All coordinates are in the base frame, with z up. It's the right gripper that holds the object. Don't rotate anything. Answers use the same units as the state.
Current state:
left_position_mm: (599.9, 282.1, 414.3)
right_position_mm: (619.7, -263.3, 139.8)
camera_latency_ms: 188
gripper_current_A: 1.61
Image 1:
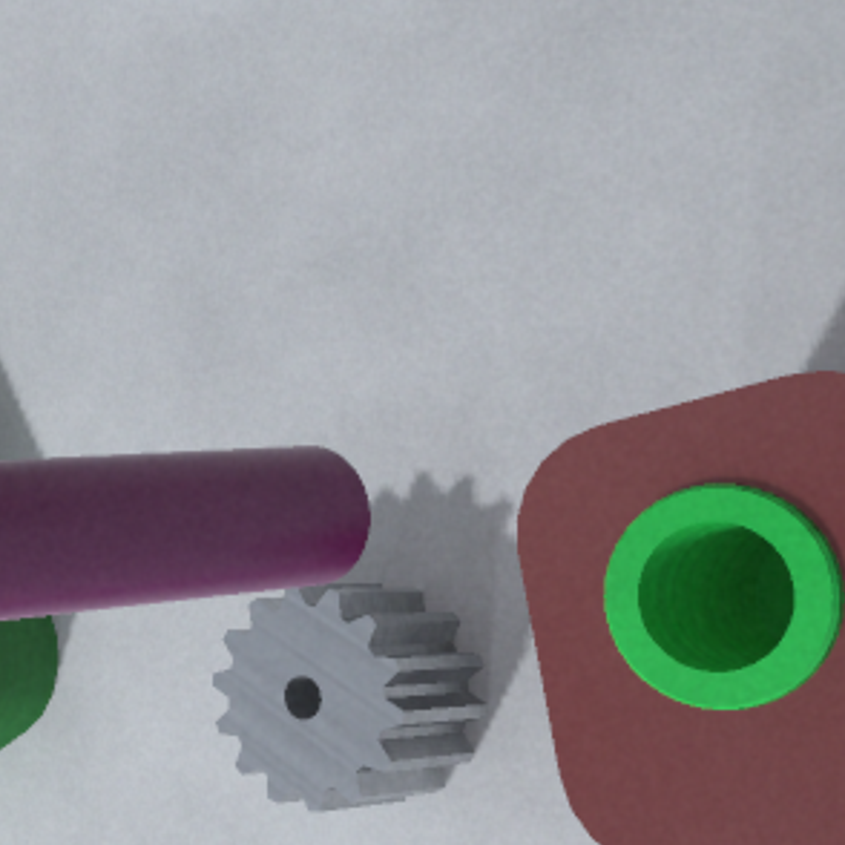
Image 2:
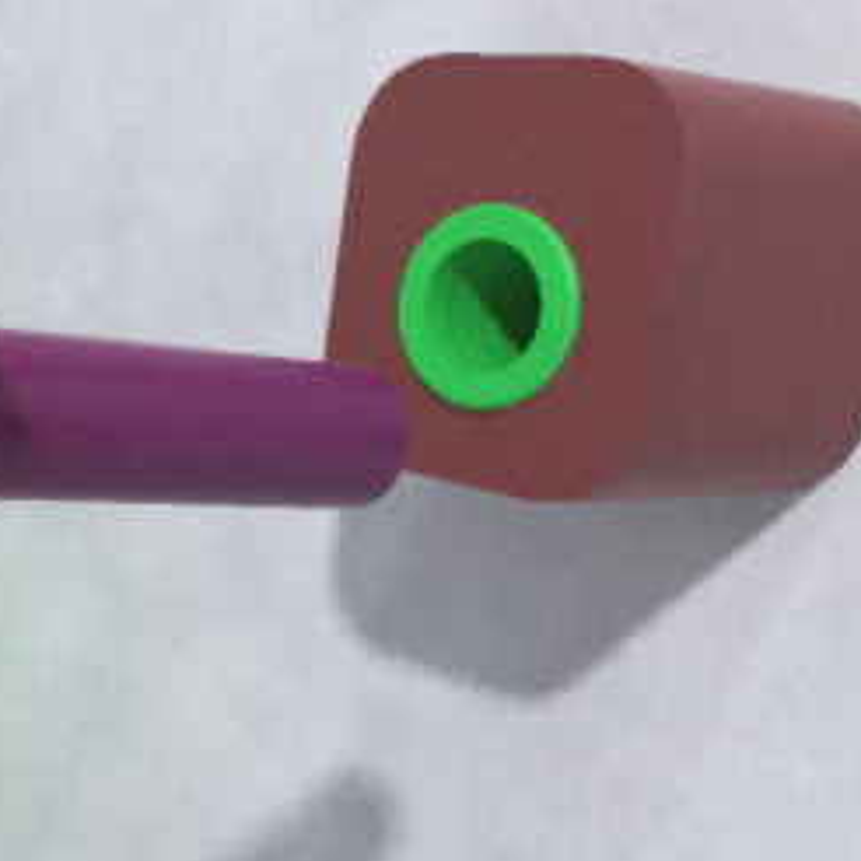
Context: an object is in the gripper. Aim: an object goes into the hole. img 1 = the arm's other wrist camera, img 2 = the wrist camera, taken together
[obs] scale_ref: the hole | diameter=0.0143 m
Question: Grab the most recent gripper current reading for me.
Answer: 1.61 A
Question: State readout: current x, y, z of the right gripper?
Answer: (619.7, -263.3, 139.8)
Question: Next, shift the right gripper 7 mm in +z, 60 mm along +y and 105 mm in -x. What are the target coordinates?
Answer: (514.7, -203.3, 146.8)
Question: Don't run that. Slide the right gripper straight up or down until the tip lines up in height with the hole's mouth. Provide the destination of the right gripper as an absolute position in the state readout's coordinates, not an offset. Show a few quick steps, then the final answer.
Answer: Now at (619.7, -263.3, 139.8)
Move by (0.0, 0.0, -35.2)
x: 619.7 + 0.0 = 619.7
y: -263.3 + 0.0 = -263.3
z: 139.8 - 35.2 = 104.6
=> (619.7, -263.3, 104.6)
